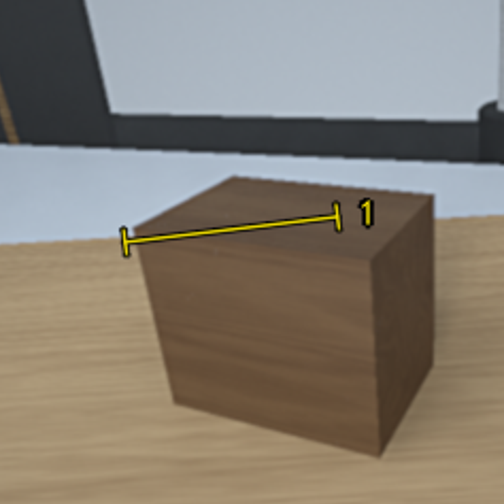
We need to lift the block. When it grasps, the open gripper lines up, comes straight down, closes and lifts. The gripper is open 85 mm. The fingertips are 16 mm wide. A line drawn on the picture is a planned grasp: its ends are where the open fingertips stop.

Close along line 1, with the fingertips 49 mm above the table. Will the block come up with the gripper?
No
